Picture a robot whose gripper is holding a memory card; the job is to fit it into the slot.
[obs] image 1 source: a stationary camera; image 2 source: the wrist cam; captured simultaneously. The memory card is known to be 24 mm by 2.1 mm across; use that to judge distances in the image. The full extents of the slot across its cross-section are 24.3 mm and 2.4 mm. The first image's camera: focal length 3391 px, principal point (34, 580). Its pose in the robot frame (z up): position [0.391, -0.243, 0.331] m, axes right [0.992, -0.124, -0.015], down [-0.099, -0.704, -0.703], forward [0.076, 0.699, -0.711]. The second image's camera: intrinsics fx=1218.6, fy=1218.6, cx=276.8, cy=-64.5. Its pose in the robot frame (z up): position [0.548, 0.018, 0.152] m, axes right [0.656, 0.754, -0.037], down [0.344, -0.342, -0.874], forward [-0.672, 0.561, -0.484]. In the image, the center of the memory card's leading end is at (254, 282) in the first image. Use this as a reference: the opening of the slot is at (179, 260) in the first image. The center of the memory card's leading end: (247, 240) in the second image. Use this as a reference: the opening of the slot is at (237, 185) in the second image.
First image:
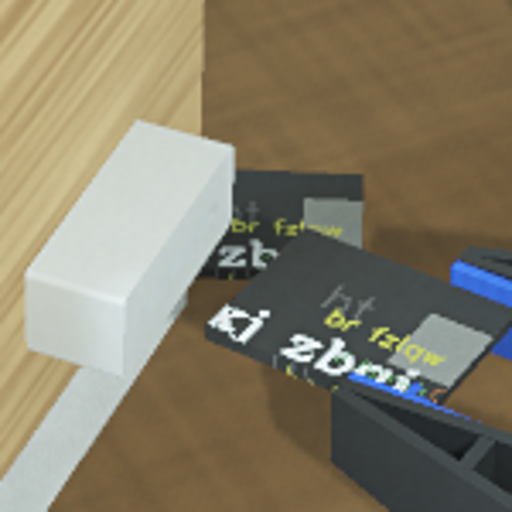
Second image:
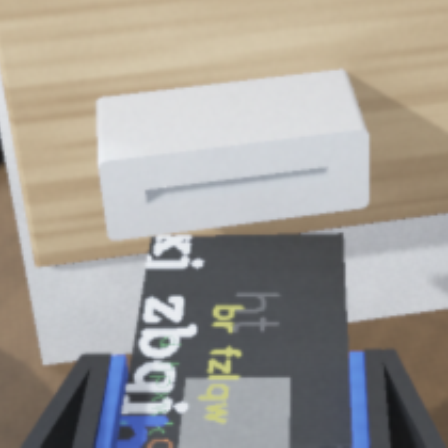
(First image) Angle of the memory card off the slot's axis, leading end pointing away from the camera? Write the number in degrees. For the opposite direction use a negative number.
8
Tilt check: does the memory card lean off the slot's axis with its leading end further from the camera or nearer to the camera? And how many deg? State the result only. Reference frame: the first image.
further, 8 degrees
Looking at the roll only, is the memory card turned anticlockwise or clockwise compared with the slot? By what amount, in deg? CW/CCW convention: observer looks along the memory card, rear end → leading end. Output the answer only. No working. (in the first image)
0 degrees
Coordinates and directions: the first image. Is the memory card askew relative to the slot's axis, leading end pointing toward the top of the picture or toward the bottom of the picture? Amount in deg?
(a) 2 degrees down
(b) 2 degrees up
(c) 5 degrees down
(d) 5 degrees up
d
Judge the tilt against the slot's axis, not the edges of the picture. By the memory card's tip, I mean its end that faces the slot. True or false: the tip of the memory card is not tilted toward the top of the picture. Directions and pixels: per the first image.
False
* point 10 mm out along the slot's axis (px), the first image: (250, 281)
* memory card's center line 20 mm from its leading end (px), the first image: (388, 335)
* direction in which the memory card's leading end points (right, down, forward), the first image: [-0.82, -0.38, 0.43]
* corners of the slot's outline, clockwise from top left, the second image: (144, 189), (327, 166), (328, 180), (146, 204)
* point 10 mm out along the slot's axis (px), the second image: (247, 237)
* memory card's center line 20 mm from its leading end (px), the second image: (240, 363)
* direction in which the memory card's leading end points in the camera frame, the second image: [0.02, -0.46, 0.89]
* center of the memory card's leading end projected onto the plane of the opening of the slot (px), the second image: (237, 184)
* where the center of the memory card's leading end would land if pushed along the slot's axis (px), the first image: (179, 260)
